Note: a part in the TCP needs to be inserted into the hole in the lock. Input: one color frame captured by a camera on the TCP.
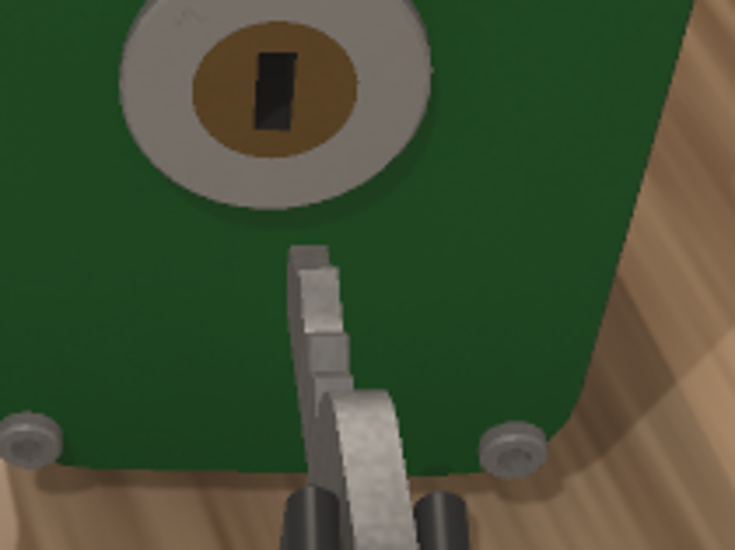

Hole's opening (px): (274,92)
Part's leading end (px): (306,256)
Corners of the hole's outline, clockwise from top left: (258,52), (297,52), (290,130), (253,130)
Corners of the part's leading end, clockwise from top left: (289,245), (326,245), (323,266), (287,267)
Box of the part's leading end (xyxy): [287, 245, 326, 267]
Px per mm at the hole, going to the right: 12.6
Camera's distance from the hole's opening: 16.1 cm

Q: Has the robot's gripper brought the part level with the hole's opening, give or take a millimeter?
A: No
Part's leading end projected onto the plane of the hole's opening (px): (302,92)

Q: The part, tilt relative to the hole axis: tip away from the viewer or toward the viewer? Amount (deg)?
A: 1° toward

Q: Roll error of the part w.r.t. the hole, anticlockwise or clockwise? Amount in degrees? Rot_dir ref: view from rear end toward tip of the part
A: 1° clockwise
